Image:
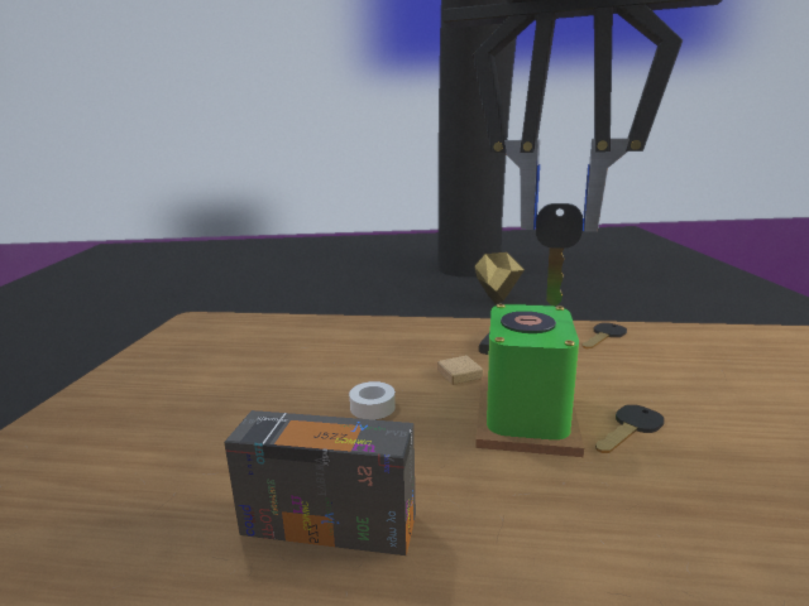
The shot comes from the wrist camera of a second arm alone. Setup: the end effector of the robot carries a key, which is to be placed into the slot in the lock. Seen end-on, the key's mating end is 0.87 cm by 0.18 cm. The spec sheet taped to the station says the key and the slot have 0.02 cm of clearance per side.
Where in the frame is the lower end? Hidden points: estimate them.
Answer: [554, 305]
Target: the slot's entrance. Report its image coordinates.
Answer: [528, 320]
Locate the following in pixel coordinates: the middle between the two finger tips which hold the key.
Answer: [558, 228]
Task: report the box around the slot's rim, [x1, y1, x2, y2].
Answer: [519, 319, 536, 321]
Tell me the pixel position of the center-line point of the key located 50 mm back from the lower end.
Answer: [559, 218]
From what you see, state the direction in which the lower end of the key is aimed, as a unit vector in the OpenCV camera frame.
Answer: [0.03, 0.95, 0.32]
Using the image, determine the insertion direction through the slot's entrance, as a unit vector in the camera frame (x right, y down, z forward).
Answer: [0.03, 0.94, 0.33]
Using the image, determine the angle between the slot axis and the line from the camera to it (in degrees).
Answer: 68.9 degrees
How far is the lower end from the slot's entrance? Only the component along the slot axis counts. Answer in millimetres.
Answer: 6.5 mm
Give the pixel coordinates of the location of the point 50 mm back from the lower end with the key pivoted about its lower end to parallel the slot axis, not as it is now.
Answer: [560, 218]
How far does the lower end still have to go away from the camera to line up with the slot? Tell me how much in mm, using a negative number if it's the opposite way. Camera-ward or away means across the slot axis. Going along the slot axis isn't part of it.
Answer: -9.3
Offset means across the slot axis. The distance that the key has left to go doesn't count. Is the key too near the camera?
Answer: No
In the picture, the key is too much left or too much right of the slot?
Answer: Too much right
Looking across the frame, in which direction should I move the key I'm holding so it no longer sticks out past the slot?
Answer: To the left.
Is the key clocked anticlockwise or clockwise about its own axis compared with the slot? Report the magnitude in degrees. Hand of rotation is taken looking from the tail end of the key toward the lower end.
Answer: Can't tell exactly from this view: somewhere between 34.0 degrees clockwise and 3.0 degrees anticlockwise. I'd look again from closer, or from another side.
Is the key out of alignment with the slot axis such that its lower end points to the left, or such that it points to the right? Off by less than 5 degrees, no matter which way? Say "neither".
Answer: neither
